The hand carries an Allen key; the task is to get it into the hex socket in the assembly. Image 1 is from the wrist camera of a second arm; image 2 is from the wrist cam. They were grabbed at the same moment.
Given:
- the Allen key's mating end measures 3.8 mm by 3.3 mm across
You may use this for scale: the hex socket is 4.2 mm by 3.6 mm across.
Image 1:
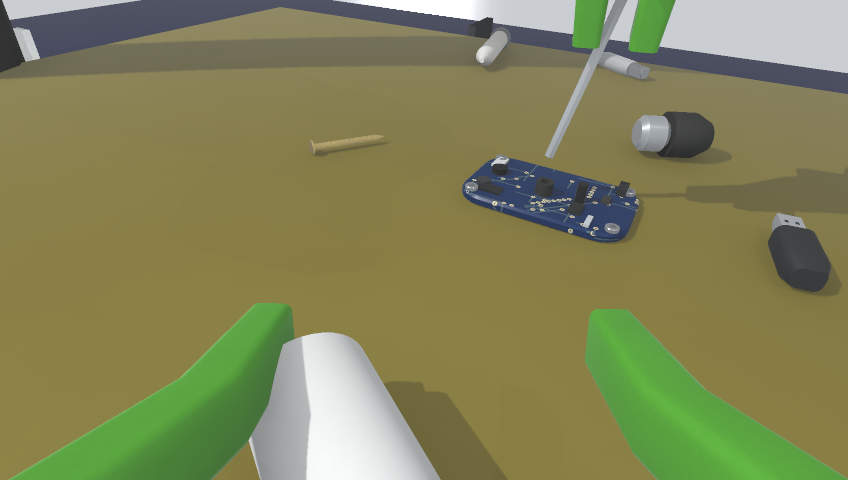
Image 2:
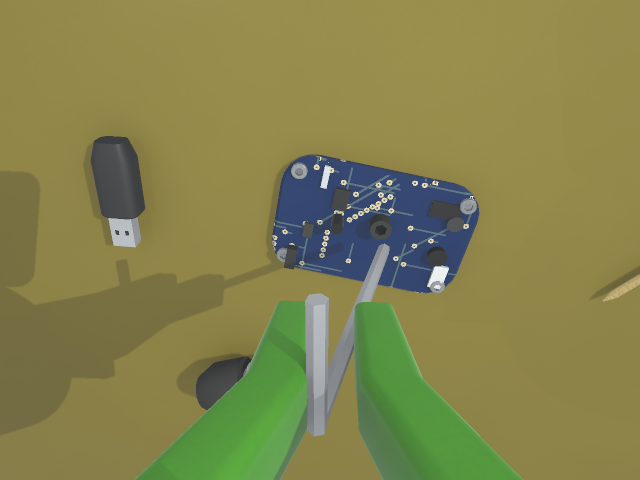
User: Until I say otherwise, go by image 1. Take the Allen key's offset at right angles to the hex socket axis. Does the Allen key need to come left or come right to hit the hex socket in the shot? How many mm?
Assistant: Right, 0.7 mm

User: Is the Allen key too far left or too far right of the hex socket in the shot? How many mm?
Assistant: Left, 0.7 mm

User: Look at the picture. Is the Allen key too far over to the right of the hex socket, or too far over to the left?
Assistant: left

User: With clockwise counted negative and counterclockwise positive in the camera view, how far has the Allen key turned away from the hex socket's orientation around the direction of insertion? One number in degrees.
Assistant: +11°

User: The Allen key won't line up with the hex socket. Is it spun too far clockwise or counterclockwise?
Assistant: It's spun 11° too far counterclockwise.

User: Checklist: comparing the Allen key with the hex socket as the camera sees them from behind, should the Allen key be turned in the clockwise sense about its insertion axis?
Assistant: Yes

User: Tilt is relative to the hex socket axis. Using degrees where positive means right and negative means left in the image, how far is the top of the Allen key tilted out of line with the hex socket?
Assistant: 12°

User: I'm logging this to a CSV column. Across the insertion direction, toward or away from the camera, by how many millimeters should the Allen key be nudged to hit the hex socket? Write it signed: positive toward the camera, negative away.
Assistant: 0.9

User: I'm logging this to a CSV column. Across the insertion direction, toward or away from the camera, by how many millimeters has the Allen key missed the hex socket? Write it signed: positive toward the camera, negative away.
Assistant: -0.9

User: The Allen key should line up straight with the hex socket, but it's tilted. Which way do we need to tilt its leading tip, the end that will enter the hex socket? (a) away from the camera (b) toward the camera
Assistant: b

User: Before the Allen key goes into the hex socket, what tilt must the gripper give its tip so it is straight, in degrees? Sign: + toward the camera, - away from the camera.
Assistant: +4°
